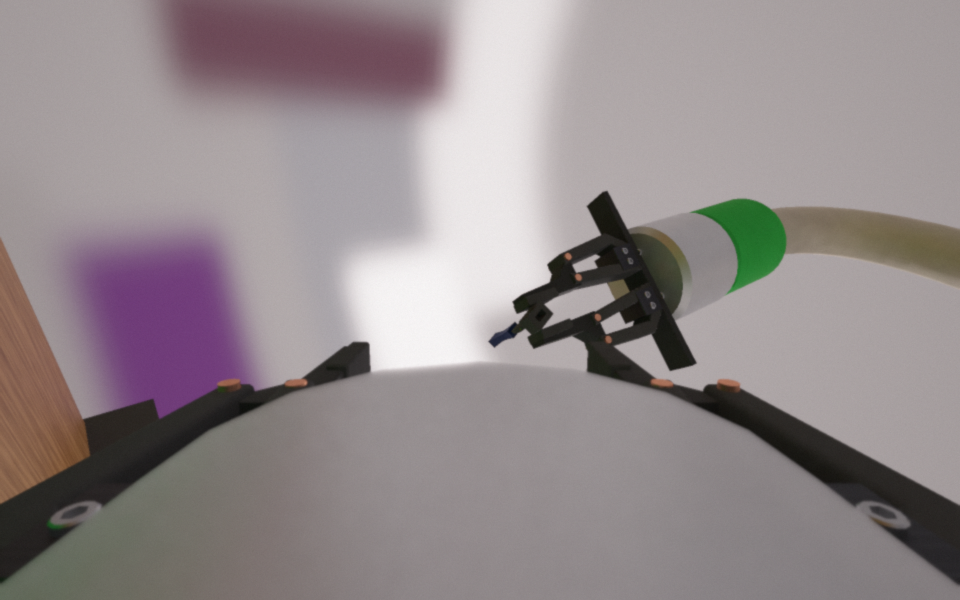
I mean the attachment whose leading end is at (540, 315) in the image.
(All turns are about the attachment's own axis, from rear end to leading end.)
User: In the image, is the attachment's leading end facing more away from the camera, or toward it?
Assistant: toward
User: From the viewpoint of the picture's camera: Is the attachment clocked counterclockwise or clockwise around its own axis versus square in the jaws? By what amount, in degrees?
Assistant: 26 degrees counterclockwise
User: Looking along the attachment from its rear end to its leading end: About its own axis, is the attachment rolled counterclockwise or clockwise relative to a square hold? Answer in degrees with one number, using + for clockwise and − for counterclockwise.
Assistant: 26
